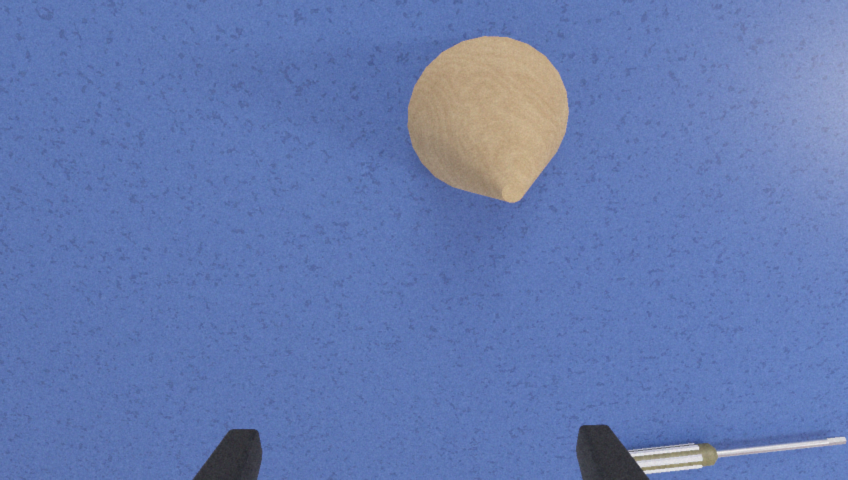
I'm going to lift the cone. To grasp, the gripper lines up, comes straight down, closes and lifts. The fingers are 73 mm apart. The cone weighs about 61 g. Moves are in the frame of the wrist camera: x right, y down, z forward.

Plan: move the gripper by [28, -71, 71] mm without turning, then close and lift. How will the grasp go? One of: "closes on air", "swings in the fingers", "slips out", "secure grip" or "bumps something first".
secure grip
